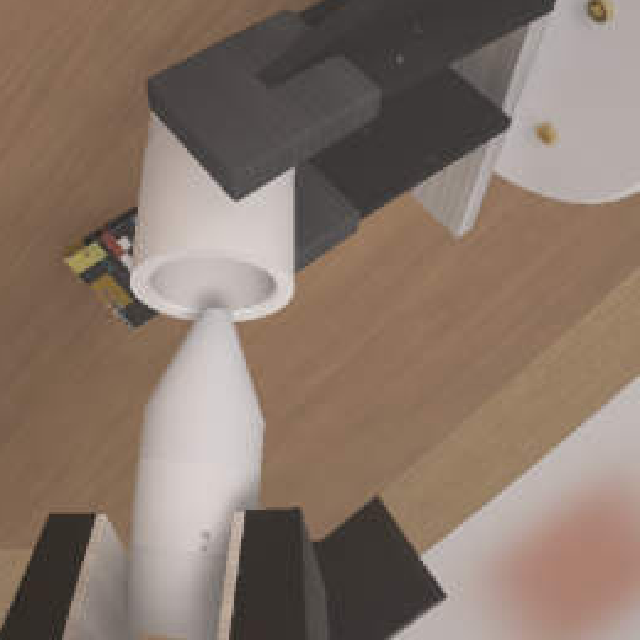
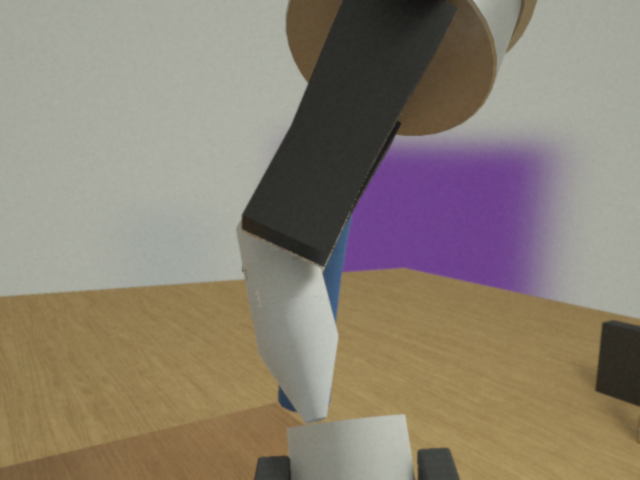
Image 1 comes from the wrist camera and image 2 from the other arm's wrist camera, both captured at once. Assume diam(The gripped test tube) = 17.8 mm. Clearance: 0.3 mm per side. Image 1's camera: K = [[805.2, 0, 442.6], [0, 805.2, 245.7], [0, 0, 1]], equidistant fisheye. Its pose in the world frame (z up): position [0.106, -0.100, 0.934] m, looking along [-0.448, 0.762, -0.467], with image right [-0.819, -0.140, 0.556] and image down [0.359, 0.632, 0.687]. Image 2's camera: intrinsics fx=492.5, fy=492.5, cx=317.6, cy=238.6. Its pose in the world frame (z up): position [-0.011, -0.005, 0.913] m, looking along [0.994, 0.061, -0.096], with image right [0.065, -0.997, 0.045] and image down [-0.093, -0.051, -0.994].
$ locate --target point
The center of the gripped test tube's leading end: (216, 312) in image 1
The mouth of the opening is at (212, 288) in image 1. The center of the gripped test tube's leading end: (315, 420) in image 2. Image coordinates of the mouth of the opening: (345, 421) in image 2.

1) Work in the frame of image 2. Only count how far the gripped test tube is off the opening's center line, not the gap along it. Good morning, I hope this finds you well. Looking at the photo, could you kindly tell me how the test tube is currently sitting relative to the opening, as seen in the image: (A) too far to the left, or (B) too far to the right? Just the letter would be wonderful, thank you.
A
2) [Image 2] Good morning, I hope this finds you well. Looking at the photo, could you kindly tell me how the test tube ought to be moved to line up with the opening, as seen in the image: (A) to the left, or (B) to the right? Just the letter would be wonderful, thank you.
B
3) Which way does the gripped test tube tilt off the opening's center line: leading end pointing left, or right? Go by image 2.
right
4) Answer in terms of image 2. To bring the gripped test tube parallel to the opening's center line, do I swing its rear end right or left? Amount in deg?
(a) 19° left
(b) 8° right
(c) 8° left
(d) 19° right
b
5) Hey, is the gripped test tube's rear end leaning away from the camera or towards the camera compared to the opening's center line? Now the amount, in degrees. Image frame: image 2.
away, 6°
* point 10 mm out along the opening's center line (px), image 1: (209, 353)
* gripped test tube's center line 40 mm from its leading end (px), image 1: (189, 582)
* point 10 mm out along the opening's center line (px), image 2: (339, 371)
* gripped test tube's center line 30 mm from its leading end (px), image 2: (285, 287)
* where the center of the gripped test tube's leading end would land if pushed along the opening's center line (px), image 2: (316, 425)
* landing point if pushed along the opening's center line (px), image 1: (216, 306)
